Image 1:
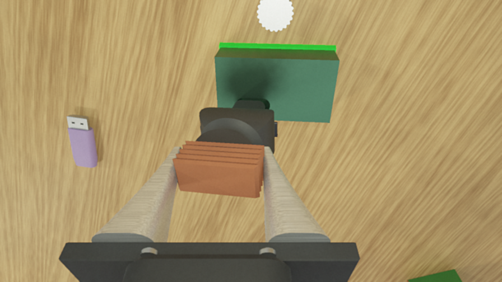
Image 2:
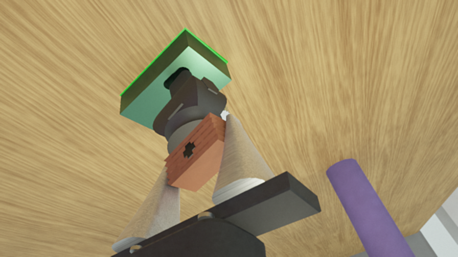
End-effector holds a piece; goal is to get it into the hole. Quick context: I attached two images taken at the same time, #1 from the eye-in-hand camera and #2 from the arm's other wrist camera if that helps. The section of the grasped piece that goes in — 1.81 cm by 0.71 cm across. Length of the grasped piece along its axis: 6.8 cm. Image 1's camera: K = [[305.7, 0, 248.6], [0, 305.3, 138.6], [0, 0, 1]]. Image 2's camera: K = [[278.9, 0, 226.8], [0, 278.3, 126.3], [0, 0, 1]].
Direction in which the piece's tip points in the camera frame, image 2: [-0.28, -0.67, 0.69]
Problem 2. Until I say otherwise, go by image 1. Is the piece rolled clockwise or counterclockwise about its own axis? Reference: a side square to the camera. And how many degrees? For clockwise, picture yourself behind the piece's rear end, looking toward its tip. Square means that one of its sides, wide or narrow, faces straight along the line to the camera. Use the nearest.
Counterclockwise, 26°
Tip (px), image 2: (180, 81)
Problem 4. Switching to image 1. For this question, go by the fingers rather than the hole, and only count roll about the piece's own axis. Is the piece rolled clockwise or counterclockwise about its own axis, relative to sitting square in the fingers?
Counterclockwise
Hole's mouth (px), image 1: (253, 105)
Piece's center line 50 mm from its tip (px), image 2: (197, 139)
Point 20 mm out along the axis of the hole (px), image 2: (179, 100)
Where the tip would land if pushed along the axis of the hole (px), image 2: (179, 78)
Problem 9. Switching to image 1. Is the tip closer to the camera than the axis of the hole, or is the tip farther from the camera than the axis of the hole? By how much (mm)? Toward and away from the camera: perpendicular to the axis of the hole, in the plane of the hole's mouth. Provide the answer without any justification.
Closer, 0.8 mm
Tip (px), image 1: (249, 105)
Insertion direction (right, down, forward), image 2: [-0.20, -0.73, 0.65]
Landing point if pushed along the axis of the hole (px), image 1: (250, 103)
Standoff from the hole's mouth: 3.2 mm
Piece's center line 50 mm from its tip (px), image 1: (227, 154)
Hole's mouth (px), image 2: (176, 78)
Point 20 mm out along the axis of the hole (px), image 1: (250, 121)
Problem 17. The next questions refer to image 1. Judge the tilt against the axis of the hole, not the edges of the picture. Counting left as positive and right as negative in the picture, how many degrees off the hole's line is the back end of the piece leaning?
6°
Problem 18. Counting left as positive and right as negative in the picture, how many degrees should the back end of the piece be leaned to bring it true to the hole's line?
-6°
